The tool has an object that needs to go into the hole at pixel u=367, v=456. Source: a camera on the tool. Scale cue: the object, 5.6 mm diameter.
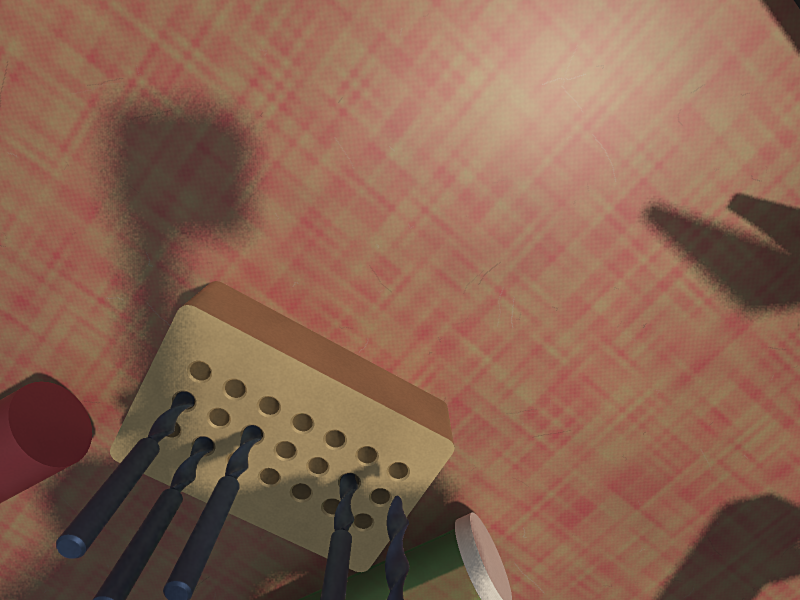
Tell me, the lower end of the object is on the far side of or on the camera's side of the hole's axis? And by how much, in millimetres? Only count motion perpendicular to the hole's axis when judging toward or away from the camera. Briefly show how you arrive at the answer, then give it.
Leading end at (397,504), hole at (367,456)
Gap along the axis ≈ 19.8 mm
Pushed straight in, it lands at (398,459)
Its miss has a component of 2.0 px away from the camera
Scale that way ≈ 2.85 px/mm
Offset = 2.0 / 2.85 = 0.7 mm
Answer: 0.7 mm to the far side

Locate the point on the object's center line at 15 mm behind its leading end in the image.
(397,546)

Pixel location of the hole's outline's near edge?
(367,447)

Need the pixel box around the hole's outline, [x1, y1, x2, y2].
[357, 447, 376, 464]

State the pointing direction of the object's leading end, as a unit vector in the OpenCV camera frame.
[0.00, -0.31, 0.95]
